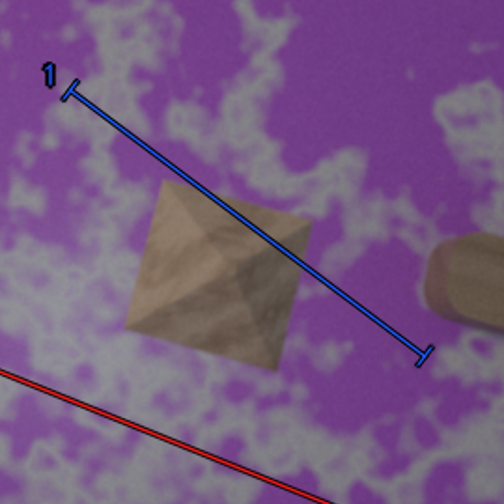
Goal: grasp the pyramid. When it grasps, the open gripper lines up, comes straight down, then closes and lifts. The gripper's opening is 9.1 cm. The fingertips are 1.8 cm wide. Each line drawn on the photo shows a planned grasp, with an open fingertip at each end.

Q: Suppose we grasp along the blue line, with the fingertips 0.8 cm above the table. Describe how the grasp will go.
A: It slips out as the fingers close.
